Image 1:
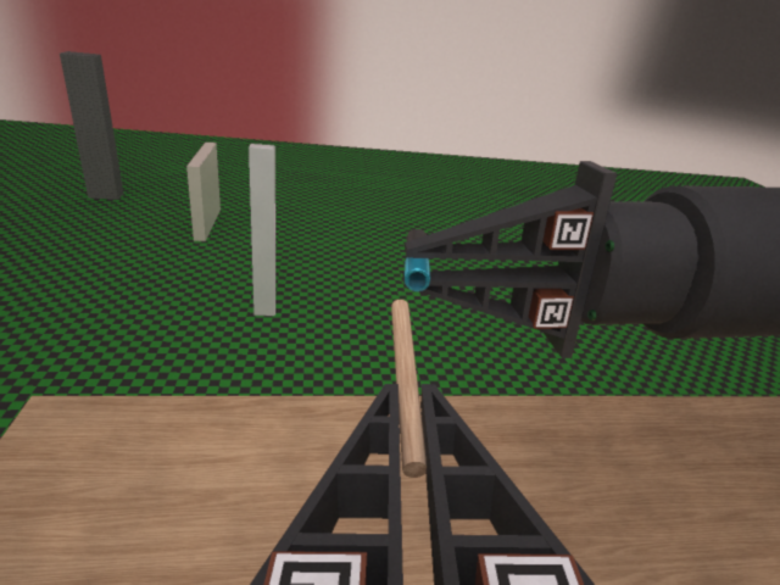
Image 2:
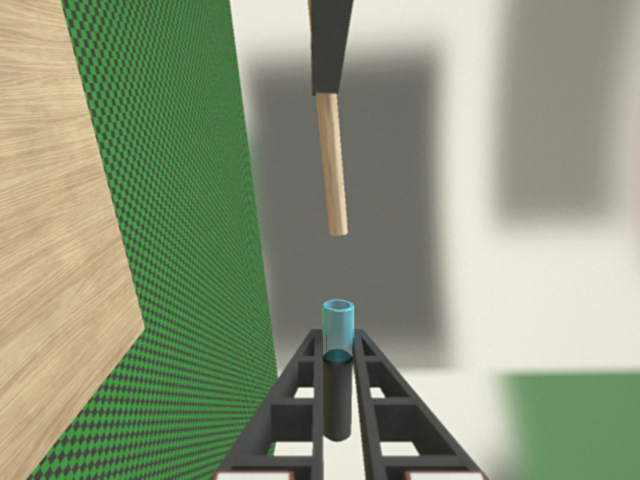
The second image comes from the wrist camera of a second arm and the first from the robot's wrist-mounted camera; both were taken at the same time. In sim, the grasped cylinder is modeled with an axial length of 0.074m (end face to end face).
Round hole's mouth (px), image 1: (417, 280)
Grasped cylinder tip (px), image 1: (400, 306)
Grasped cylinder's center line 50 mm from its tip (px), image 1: (408, 401)
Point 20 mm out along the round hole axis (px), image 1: (417, 302)
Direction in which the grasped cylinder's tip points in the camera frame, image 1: [-0.03, -0.53, 0.85]
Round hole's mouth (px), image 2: (338, 304)
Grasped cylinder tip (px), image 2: (338, 233)
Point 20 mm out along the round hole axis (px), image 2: (338, 249)
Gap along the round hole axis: 24 mm
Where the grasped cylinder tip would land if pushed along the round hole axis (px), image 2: (337, 297)
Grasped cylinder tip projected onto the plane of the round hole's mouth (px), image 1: (401, 279)
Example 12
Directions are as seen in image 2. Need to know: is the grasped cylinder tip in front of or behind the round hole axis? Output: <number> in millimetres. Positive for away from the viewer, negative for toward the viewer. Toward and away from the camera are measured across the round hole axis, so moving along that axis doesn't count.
7
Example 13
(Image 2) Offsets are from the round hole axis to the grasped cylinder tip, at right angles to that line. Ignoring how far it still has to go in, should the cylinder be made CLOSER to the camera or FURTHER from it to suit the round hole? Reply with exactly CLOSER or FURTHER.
CLOSER
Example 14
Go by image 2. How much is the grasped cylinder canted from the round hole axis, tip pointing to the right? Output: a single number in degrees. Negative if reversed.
5
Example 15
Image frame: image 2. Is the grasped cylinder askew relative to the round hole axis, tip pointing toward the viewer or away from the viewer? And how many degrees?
Away, 5°
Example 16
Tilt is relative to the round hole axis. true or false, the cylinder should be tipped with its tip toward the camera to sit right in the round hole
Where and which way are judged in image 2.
true
